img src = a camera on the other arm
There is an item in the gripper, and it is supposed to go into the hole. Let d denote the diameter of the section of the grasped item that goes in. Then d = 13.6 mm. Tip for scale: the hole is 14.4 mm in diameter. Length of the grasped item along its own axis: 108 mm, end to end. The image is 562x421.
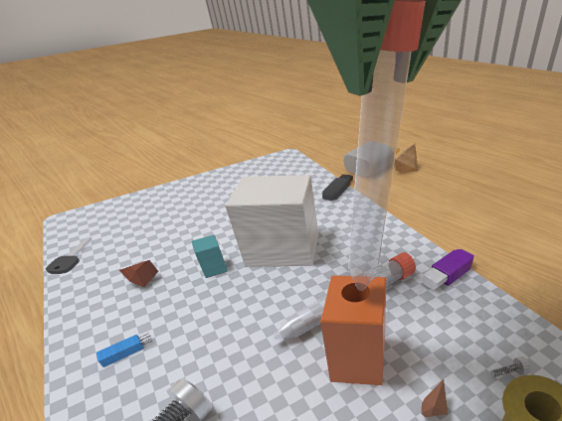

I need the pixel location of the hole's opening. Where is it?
[355, 292]
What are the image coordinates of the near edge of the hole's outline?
[356, 302]
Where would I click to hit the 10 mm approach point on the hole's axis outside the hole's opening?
[354, 276]
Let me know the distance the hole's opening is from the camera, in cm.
17.9 cm
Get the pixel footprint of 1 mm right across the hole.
2.0
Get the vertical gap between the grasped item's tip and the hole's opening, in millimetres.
4.6 mm
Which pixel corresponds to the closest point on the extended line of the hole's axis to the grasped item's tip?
[355, 285]
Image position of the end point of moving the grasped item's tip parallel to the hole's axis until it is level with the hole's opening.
[361, 295]
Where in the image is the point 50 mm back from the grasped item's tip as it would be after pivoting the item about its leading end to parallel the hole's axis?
[356, 192]
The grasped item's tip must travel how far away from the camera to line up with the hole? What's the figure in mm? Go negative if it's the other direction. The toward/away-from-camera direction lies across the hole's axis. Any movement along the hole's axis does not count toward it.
2.6
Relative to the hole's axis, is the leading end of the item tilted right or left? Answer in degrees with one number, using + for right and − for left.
-7
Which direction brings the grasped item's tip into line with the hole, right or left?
left
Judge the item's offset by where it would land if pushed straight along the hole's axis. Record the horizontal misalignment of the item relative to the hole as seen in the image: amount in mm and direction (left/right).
2.7 mm right
